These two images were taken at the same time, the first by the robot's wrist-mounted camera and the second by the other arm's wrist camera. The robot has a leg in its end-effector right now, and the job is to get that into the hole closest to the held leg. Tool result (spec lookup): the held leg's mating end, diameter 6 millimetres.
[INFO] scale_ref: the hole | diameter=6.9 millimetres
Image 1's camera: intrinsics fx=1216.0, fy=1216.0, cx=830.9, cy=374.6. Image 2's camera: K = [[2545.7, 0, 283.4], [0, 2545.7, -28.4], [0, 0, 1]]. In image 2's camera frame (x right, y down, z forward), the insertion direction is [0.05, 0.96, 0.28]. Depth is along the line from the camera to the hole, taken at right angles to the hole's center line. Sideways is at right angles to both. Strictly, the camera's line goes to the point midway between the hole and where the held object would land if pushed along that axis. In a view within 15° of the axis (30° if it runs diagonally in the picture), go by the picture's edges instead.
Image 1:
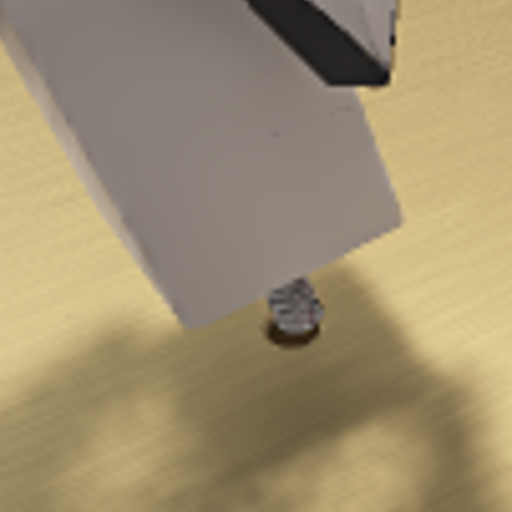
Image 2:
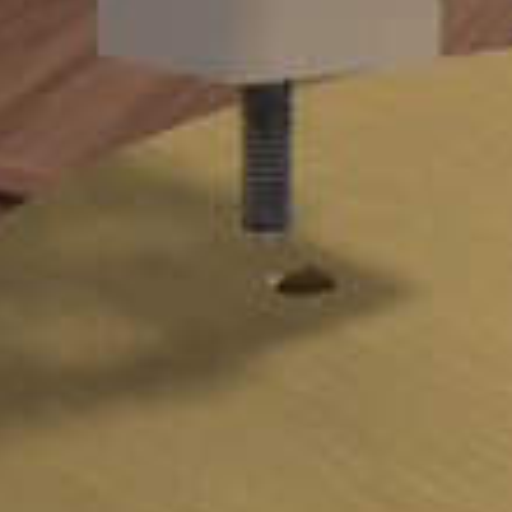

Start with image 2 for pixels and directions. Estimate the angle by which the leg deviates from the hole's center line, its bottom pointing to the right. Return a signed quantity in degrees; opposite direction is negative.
-3
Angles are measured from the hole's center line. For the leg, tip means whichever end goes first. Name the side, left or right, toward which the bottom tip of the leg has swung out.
left
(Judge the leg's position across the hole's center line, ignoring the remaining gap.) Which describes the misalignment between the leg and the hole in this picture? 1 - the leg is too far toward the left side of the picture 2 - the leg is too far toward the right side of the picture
1
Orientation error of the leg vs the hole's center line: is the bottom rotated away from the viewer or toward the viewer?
toward
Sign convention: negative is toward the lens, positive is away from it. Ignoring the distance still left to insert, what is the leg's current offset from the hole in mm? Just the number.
-2.6
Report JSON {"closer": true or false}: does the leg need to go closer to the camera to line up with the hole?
{"closer": false}
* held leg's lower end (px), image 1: [301, 317]
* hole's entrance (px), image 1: [293, 325]
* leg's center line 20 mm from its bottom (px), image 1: [249, 207]
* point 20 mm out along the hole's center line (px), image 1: [268, 228]
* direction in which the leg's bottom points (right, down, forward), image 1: [-0.03, 0.62, 0.78]
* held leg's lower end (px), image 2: [266, 232]
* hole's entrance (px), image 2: [305, 280]
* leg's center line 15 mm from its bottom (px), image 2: [266, 96]
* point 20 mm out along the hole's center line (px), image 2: [296, 110]
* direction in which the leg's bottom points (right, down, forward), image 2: [0.00, 0.99, 0.12]
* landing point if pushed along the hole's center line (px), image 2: [270, 291]
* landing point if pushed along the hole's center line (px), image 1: [309, 348]
